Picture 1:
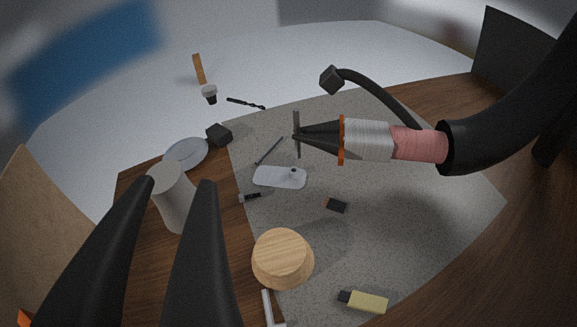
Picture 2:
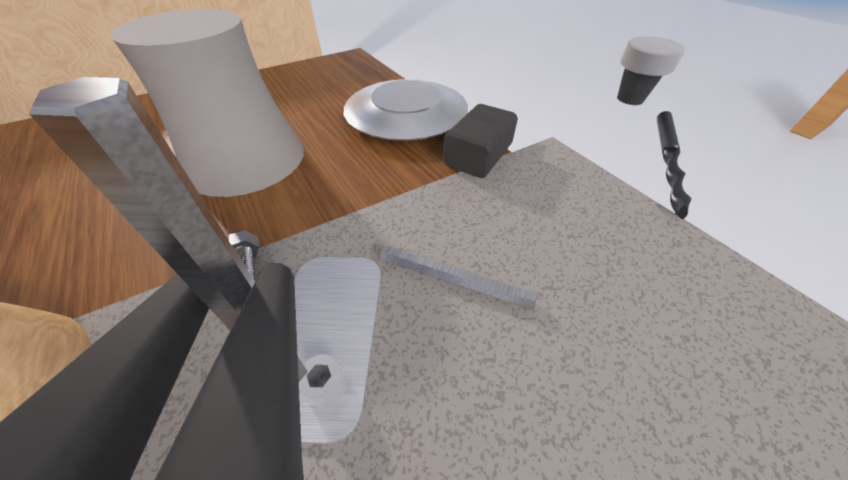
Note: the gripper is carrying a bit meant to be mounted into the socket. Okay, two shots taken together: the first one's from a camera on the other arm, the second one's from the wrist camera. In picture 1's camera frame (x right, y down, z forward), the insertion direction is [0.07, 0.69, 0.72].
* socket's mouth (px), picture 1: (293, 170)
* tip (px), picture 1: (298, 157)
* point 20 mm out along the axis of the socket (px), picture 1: (292, 160)
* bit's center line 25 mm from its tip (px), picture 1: (297, 142)
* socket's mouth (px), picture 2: (318, 375)
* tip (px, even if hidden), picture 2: (292, 371)
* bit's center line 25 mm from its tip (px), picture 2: (260, 329)
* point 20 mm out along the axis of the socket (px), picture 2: (302, 352)
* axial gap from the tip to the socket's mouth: 25.6 mm
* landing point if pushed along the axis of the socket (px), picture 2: (317, 399)
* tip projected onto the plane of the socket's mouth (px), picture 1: (299, 169)
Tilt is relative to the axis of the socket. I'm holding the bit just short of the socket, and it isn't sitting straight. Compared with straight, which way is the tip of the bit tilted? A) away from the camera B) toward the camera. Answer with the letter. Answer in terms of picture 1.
B
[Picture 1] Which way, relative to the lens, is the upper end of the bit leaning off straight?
Away from the lens
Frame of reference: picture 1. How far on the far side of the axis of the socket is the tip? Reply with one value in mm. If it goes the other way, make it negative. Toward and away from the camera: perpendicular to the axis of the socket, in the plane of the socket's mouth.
-0.4
